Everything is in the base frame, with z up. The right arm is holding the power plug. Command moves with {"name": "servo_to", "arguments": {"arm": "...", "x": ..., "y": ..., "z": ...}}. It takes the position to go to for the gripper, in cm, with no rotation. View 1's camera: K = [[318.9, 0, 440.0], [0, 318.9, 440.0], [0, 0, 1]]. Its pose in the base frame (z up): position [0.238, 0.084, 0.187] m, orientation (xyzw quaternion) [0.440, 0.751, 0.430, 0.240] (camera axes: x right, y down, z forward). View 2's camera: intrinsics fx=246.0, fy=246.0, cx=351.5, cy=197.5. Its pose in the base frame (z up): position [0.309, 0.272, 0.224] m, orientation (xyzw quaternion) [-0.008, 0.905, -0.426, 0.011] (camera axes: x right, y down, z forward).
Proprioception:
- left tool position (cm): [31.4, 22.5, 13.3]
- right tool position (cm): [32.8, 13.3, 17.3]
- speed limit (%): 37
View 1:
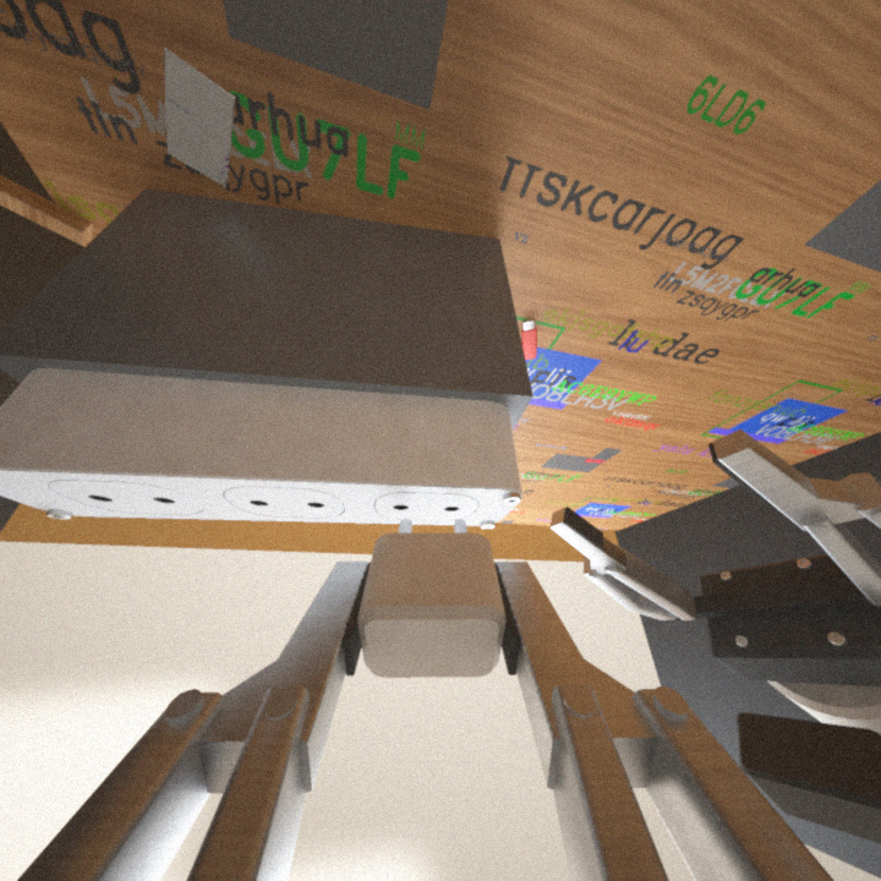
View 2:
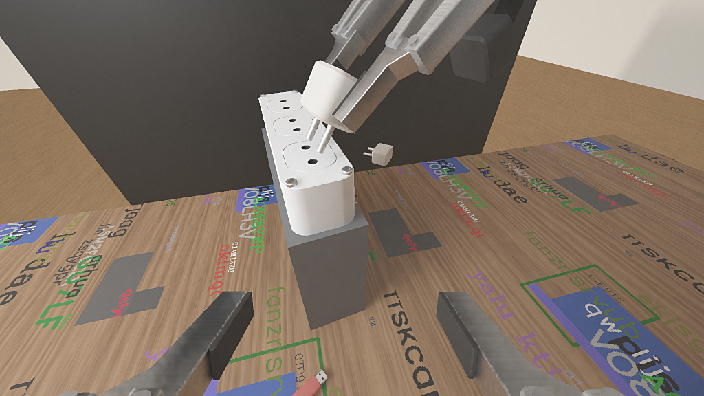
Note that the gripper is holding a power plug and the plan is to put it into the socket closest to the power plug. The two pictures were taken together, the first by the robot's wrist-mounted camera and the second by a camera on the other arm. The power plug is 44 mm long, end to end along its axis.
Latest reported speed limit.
37%
